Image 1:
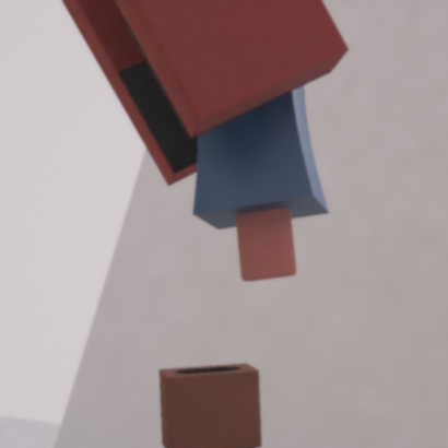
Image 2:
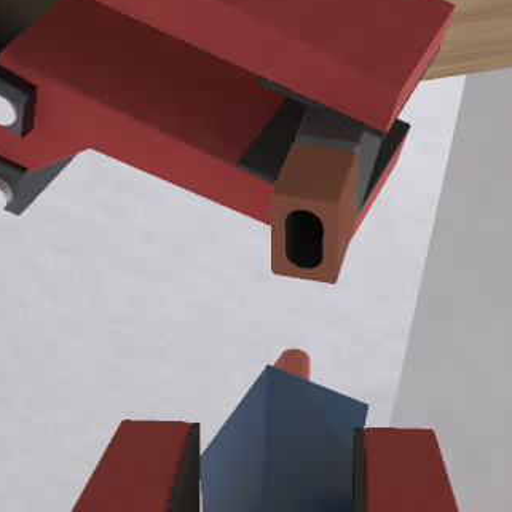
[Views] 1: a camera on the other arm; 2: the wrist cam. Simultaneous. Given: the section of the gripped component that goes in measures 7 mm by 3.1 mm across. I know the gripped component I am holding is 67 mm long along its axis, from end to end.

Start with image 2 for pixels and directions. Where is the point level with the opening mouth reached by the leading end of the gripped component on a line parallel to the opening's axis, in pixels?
x=310, y=298
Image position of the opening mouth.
x=304, y=239
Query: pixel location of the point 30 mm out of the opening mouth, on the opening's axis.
x=222, y=465
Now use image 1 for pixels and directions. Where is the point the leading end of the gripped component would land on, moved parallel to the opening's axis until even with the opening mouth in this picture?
x=272, y=364
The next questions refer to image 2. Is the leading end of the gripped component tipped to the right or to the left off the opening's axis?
left
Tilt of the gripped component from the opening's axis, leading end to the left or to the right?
left
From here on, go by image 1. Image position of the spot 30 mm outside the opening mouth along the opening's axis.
x=198, y=119
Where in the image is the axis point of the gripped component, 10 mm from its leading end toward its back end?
x=261, y=198
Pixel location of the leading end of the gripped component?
x=269, y=277
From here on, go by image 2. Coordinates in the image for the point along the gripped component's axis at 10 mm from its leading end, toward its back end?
x=281, y=448
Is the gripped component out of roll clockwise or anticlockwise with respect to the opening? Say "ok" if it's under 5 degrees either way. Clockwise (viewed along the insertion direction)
clockwise
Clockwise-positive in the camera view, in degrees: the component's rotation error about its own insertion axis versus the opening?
28°
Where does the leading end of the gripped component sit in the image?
x=286, y=370
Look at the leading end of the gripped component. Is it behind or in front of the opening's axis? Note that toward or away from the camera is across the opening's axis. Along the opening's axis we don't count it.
behind
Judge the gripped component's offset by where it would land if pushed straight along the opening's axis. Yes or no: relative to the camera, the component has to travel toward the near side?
Yes
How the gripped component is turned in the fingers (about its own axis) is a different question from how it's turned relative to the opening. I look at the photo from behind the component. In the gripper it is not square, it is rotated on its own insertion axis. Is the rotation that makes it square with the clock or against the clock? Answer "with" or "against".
against
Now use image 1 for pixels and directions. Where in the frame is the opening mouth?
x=208, y=370
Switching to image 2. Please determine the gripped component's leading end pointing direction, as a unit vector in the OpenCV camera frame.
[0.04, -0.57, 0.82]
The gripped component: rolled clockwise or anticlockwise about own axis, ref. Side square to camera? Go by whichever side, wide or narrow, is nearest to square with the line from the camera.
clockwise
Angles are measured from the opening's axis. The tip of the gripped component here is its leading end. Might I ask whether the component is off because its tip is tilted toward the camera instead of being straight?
No
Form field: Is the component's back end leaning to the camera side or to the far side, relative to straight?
The back end leans 3° to the camera side.
